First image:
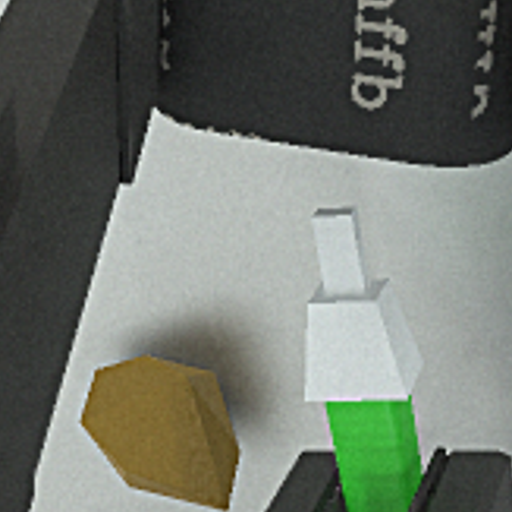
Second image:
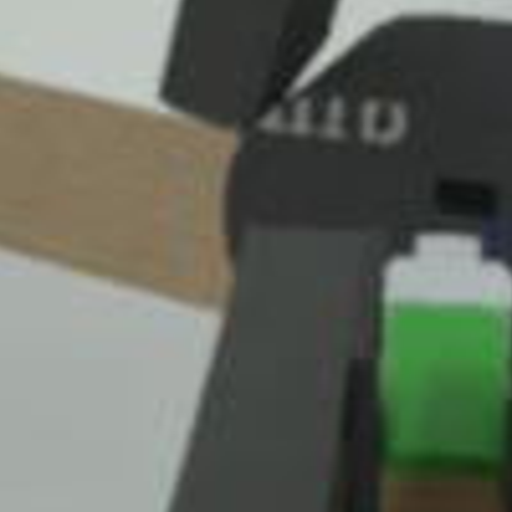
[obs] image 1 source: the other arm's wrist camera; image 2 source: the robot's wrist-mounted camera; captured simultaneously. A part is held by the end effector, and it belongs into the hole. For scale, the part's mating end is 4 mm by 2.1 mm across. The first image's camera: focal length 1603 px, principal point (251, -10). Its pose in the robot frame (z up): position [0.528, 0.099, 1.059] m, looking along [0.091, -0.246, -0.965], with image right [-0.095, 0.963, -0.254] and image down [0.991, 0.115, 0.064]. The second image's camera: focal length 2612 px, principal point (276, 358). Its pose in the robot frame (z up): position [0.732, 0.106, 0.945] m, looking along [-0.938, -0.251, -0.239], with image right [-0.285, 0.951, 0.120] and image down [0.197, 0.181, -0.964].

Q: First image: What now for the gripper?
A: Swing the part's rear end 13.8 deg left, pivoting on its tip. Move the part 1.1 mm left and 0.8 mm closer to the camera. Then slide it straight in.
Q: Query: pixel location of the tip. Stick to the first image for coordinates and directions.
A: (333, 212)
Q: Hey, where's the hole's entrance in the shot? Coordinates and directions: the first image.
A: (328, 131)
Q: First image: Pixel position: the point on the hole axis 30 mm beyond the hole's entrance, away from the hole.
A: (307, 423)
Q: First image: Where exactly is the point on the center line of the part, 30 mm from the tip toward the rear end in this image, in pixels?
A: (385, 495)
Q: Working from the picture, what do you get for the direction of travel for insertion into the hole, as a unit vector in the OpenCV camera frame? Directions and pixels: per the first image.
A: [0.06, -0.97, -0.23]
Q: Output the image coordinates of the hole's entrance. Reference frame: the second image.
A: (465, 199)
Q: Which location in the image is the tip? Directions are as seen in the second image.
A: (447, 249)
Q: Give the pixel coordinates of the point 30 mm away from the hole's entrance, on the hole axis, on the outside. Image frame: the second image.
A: (346, 341)
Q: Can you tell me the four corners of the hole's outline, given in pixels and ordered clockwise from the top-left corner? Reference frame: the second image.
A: (434, 177), (498, 185), (495, 221), (432, 213)
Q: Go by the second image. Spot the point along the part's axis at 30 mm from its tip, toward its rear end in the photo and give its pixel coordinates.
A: (441, 446)
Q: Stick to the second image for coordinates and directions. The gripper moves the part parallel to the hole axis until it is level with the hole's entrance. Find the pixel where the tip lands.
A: (476, 214)
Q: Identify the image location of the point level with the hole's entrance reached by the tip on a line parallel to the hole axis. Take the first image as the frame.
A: (339, 129)
